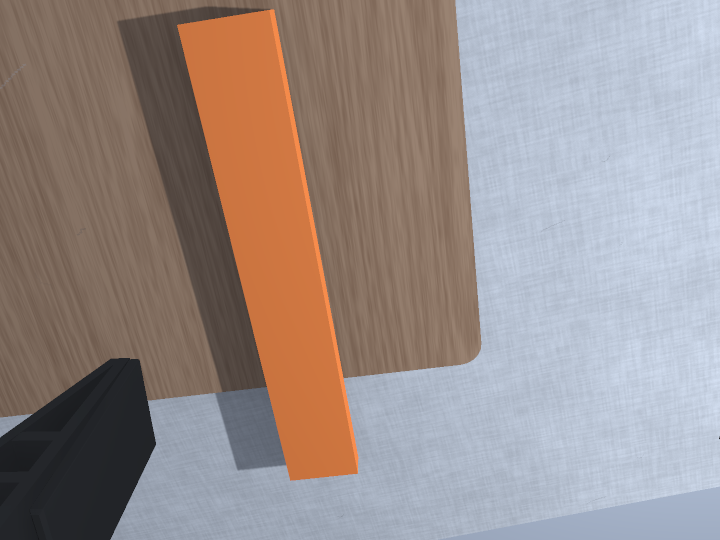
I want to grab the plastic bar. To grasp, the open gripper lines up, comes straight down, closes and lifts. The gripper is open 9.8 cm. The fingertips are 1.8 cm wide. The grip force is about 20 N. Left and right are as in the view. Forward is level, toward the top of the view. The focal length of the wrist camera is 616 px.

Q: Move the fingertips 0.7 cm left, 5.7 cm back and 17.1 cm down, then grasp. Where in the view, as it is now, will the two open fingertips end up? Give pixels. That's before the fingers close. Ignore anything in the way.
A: (272, 283) and (485, 279)

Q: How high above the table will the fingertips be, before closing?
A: 0.6 cm

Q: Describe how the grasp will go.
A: A finger hits the plastic bar on the way in.
